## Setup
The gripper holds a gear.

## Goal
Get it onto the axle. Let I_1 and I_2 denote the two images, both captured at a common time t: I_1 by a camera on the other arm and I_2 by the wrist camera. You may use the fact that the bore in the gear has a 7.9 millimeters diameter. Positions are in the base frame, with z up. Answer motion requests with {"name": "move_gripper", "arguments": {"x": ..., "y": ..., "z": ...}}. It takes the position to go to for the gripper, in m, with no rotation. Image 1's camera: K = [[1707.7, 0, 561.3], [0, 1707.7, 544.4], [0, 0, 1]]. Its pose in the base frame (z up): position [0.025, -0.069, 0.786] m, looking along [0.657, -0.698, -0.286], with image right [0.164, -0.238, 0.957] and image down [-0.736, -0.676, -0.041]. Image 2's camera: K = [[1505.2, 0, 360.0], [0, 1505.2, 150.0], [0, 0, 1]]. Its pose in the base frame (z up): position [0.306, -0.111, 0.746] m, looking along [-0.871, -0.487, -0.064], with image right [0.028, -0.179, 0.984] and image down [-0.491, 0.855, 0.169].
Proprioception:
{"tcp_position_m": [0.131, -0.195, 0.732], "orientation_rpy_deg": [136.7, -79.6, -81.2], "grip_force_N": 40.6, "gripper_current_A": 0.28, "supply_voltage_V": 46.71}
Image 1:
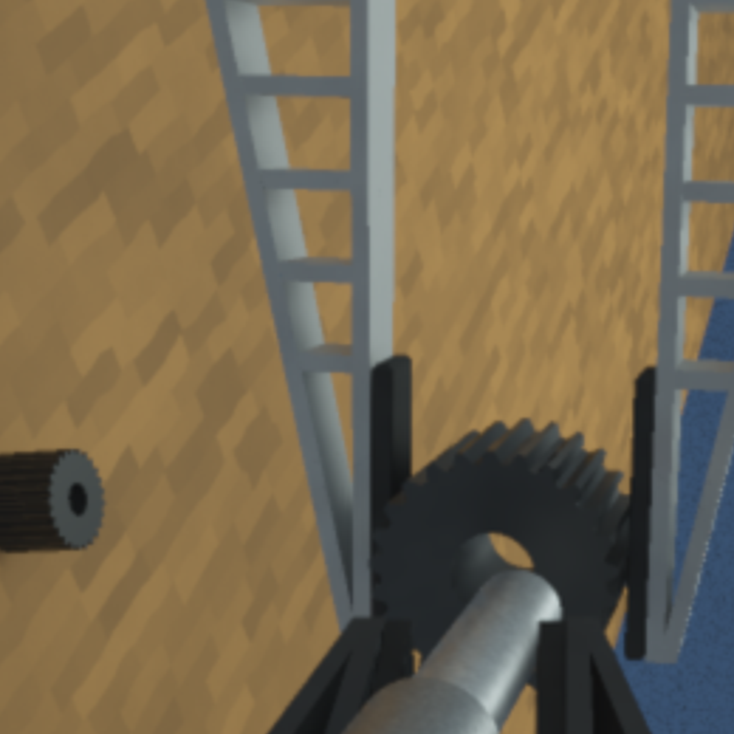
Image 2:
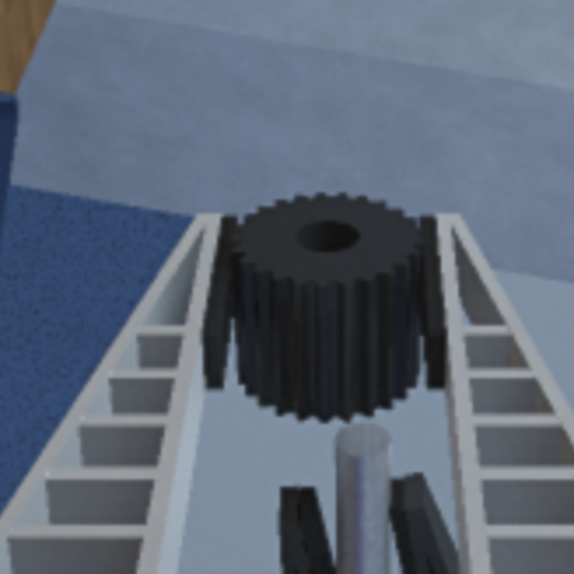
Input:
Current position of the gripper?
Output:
[0.131, -0.195, 0.732]

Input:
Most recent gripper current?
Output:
0.28 A

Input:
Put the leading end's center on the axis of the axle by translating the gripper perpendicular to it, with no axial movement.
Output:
{"name": "move_gripper", "arguments": {"x": 0.131, "y": -0.196, "z": 0.736}}
